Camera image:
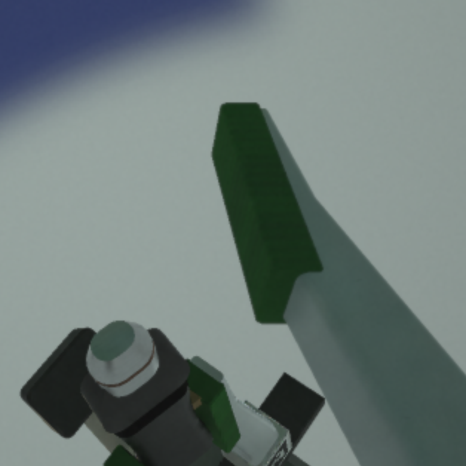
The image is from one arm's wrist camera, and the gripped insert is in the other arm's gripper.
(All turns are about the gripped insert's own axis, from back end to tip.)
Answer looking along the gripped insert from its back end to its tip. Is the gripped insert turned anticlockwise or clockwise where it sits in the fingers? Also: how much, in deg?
anticlockwise, 15°
